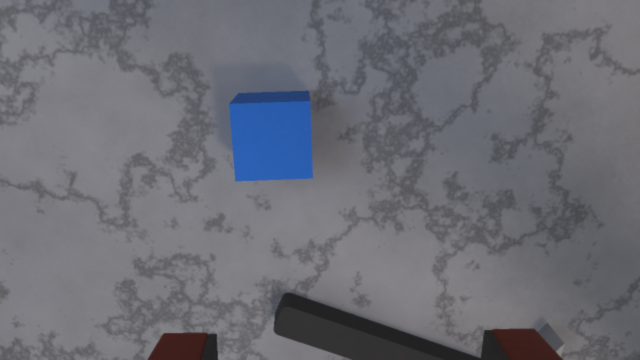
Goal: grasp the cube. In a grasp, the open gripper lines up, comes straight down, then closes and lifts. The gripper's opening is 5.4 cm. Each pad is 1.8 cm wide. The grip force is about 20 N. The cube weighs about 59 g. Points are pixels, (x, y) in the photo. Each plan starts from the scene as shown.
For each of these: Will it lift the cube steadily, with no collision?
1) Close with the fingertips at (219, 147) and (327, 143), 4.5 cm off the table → No
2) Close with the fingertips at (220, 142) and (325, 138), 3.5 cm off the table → Yes
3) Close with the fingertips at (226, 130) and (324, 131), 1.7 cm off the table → Yes
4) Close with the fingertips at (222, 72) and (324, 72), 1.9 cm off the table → No
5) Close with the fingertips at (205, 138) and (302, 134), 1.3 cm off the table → No
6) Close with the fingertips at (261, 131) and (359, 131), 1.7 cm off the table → No
